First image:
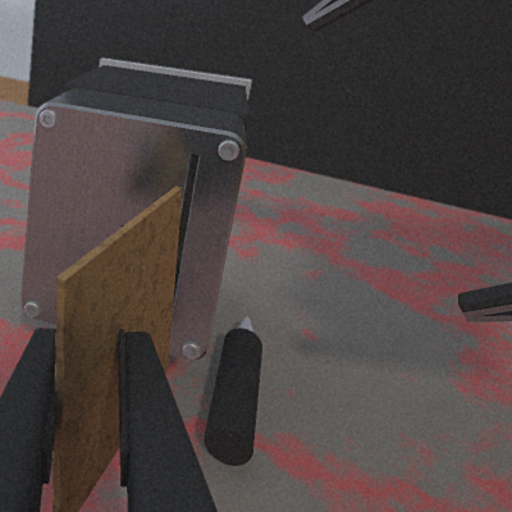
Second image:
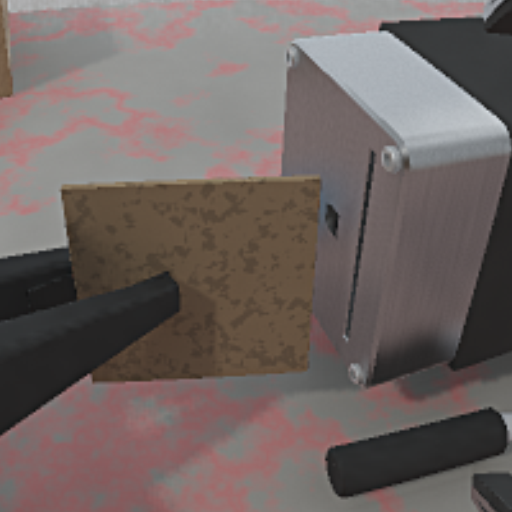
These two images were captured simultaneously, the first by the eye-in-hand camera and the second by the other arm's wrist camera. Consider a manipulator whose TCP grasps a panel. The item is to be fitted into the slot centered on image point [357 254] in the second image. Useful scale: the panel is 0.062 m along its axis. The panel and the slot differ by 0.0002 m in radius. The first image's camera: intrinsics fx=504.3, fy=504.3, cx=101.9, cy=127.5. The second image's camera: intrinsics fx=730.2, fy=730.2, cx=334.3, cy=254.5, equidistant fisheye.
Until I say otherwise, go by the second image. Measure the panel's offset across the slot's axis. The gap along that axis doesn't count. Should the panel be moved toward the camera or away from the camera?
toward the camera

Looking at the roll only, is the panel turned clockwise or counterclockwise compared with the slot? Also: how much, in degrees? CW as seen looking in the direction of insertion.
5° counterclockwise

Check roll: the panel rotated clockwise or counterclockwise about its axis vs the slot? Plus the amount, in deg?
5° counterclockwise

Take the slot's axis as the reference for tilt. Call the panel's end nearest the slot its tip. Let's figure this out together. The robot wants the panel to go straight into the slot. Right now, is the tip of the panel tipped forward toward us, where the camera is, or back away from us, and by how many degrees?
Forward toward us, 11 degrees.

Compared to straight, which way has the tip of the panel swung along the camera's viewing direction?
Toward the camera

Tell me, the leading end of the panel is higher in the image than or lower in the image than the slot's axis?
lower

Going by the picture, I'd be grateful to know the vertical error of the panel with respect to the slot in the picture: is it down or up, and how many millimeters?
Down, 5 mm

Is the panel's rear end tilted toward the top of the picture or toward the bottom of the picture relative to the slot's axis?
up
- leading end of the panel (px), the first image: (171, 283)
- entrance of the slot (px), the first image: (179, 246)
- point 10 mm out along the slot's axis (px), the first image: (176, 260)
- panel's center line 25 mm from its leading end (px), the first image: (137, 324)
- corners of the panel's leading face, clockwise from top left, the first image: (176, 187), (182, 189), (168, 370), (162, 368)
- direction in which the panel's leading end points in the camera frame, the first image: [0.49, -0.18, 0.85]
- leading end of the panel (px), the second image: (313, 282)
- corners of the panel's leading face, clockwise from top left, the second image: (320, 177), (321, 181), (307, 369), (306, 365)
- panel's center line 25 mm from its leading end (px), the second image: (218, 287)
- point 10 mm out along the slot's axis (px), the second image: (323, 262)
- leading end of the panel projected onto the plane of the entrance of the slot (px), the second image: (354, 272)
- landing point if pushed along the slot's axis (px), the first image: (176, 263)
